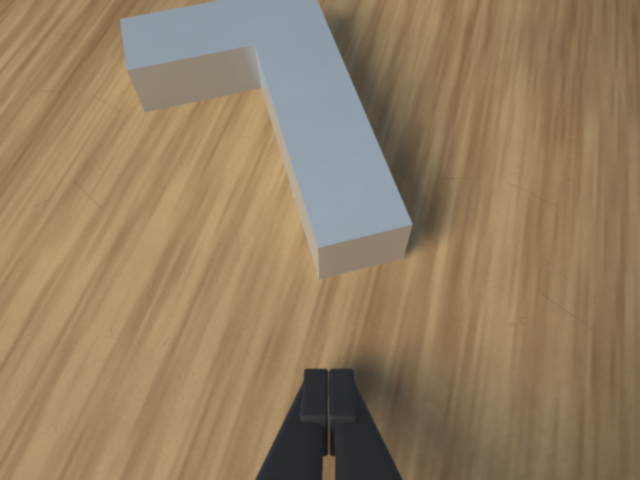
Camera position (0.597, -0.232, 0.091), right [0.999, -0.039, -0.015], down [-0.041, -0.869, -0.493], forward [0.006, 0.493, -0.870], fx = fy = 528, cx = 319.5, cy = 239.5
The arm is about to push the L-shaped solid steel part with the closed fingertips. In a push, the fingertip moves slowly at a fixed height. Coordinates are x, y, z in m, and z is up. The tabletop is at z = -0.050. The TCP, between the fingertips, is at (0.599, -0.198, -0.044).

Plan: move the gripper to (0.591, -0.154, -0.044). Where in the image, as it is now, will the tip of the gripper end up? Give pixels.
(296, 235)

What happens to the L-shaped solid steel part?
It slides along with almost no turn.
